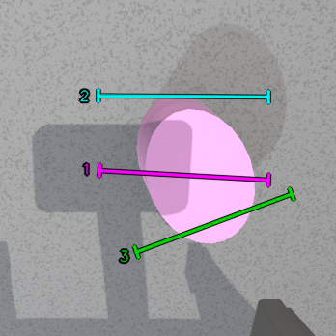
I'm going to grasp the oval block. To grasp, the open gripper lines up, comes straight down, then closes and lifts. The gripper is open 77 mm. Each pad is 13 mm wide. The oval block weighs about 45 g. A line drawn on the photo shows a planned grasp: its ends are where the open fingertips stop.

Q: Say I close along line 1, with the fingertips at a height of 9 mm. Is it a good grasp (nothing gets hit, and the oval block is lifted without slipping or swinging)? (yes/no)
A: yes
